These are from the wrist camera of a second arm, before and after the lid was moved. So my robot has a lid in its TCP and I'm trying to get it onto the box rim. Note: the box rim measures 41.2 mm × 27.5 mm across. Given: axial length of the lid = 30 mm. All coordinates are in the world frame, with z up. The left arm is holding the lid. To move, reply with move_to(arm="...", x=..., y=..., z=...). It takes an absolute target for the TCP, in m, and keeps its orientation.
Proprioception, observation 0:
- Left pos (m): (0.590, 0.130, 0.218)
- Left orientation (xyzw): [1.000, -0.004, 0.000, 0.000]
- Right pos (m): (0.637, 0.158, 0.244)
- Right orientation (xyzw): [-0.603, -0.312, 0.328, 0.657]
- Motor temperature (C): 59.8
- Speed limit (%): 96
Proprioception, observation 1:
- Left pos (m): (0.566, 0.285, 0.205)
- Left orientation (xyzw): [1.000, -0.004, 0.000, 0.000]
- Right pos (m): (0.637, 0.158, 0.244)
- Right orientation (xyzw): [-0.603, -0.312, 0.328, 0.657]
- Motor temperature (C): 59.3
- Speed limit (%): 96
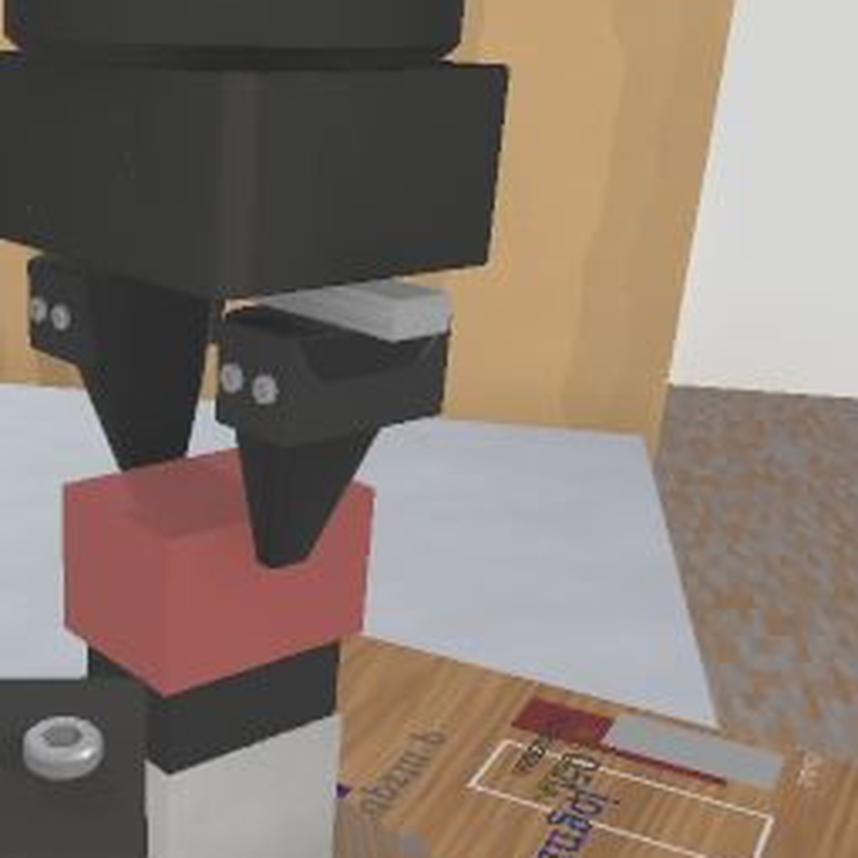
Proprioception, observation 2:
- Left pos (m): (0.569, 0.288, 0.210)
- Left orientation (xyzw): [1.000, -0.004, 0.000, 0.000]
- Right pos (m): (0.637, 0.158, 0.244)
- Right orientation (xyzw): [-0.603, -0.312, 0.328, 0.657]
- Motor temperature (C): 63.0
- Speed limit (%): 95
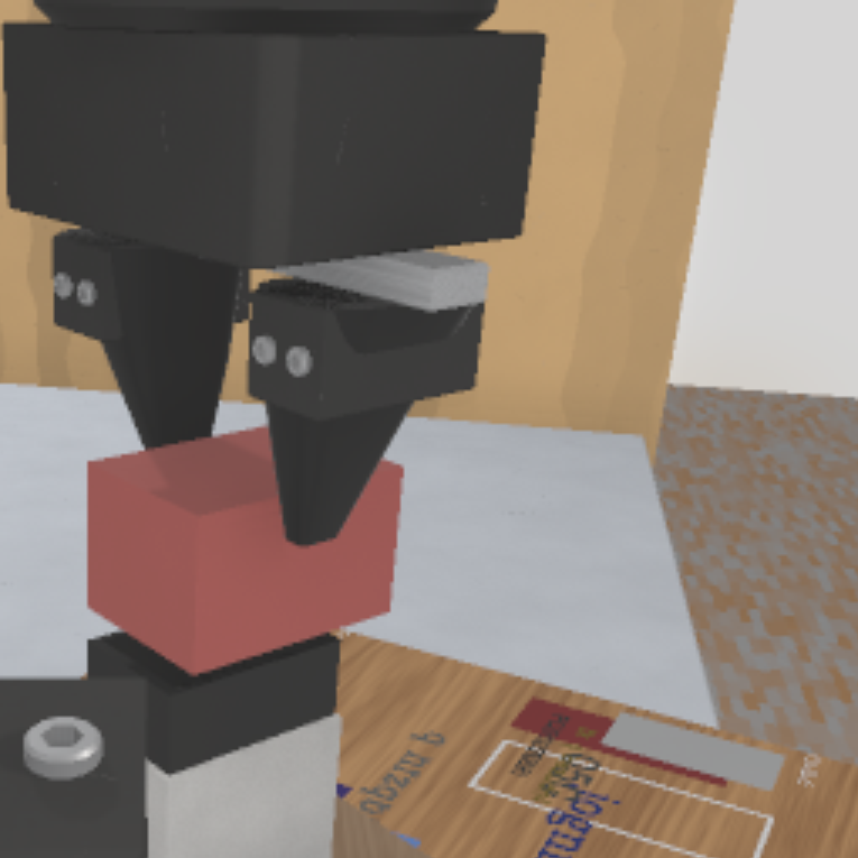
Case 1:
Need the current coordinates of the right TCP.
(0.637, 0.158, 0.244)

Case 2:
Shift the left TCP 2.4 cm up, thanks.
move_to(arm="left", x=0.569, y=0.288, z=0.234)

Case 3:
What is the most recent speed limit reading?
95%
